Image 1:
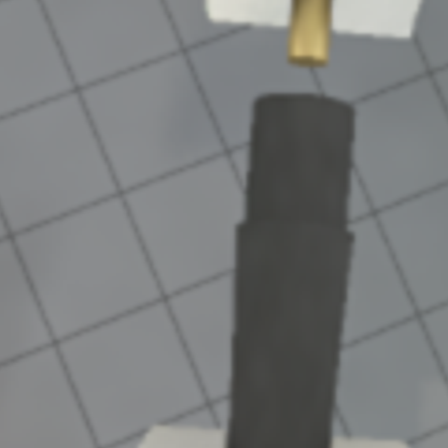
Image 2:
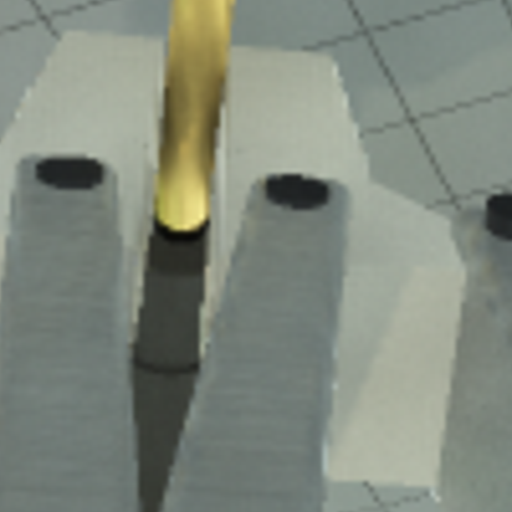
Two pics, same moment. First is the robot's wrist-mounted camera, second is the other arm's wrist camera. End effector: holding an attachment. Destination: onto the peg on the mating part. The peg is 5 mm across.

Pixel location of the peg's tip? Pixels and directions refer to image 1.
(307, 62)
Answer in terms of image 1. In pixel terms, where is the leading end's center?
(304, 105)
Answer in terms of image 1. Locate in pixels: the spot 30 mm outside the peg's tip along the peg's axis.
(288, 310)
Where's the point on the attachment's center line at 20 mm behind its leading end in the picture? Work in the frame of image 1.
(292, 268)
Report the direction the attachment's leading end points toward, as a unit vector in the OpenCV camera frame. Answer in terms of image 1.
[0.07, -0.99, 0.10]
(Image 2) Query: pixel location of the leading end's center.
(181, 220)
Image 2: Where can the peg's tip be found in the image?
(181, 207)
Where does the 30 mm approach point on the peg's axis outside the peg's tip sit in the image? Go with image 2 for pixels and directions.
(163, 383)
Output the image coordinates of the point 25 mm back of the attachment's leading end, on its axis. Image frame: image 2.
(167, 363)
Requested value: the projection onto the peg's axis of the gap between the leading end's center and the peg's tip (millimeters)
5 mm
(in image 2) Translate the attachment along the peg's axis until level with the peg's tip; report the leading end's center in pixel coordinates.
(184, 189)
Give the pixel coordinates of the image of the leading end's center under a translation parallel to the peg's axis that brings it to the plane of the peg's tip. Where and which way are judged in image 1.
(307, 66)
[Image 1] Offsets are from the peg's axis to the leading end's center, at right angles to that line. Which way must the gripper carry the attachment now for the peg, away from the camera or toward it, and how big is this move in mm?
Toward the camera, 2 mm.
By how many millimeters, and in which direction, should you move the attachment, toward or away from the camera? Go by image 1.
2 mm toward the camera
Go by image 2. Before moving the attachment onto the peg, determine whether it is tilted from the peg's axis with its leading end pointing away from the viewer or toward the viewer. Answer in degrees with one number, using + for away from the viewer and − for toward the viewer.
0
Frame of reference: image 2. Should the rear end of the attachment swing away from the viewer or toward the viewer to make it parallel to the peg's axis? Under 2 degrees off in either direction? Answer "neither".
neither
